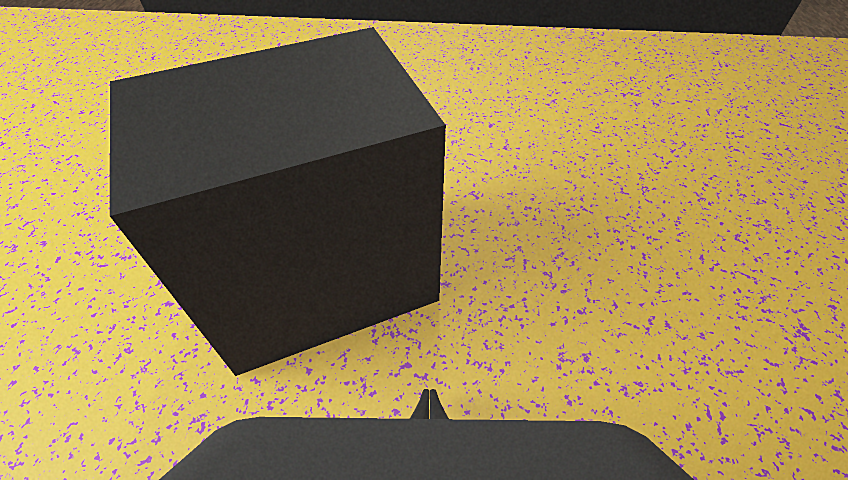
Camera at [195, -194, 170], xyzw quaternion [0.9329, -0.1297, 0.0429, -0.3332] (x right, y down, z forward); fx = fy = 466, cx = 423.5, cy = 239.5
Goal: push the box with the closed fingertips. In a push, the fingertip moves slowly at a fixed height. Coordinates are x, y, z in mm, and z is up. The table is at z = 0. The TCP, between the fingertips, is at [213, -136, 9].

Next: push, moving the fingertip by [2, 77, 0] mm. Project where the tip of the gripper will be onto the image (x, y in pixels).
[386, 234]

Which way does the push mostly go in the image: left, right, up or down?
up

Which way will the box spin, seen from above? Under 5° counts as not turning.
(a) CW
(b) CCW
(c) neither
b

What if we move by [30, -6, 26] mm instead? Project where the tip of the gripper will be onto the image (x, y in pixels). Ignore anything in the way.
[529, 356]

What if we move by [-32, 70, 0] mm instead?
[312, 263]
